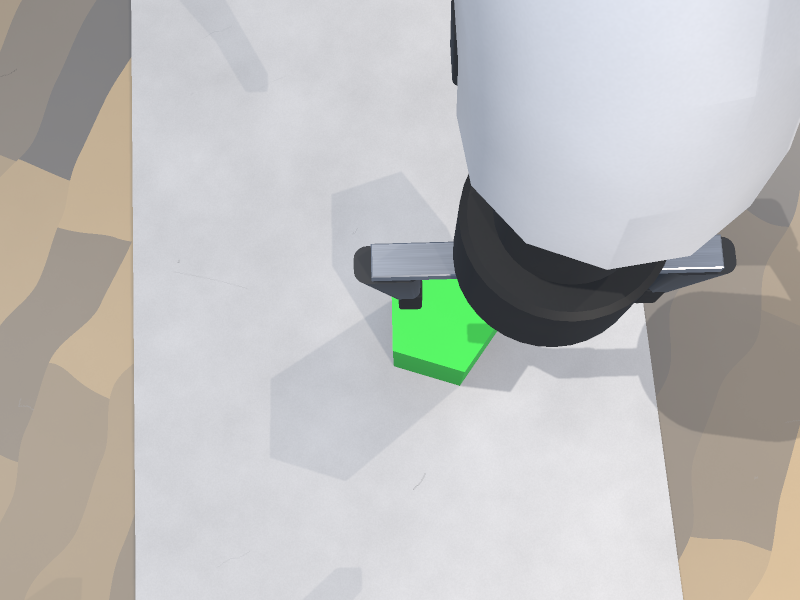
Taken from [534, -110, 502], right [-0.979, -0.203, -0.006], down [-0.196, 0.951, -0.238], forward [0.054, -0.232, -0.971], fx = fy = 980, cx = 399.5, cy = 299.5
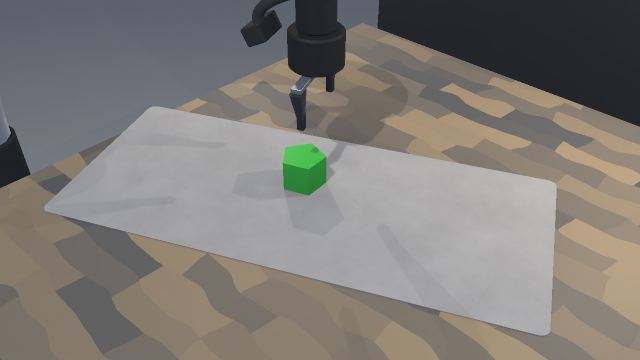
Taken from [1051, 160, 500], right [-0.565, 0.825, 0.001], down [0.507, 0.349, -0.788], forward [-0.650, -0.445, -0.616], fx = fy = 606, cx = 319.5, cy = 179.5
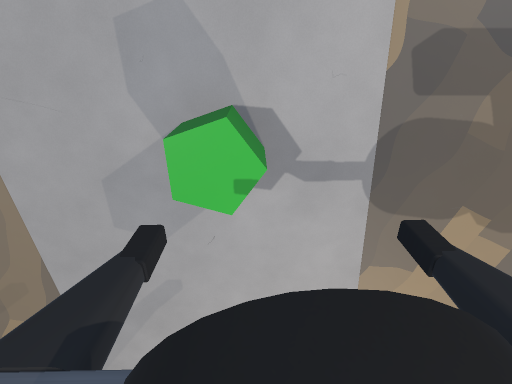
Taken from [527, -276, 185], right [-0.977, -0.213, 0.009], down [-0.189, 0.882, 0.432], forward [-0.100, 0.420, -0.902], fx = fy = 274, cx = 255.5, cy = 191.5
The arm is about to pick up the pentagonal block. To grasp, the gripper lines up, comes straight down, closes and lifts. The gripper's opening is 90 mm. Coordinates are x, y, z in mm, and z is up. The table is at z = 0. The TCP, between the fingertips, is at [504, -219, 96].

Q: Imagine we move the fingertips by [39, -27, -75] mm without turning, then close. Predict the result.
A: A finger catches its edge, and pushes it aside.

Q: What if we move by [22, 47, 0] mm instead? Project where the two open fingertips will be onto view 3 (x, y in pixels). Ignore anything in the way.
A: [109, 309] and [308, 306]

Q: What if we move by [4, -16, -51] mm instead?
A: [188, 152] and [358, 149]

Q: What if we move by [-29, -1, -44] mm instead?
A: [244, 194] and [409, 191]

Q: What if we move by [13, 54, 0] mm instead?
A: [129, 323] and [322, 320]
